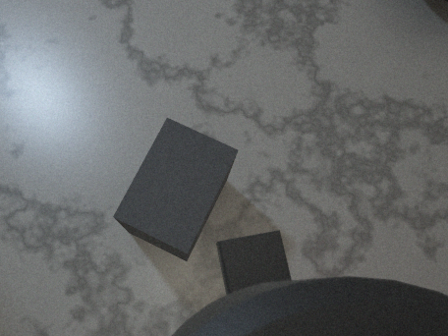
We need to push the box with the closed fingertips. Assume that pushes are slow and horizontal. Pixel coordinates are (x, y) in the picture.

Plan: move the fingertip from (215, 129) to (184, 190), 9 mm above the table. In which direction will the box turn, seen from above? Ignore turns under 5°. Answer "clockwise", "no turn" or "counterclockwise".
no turn
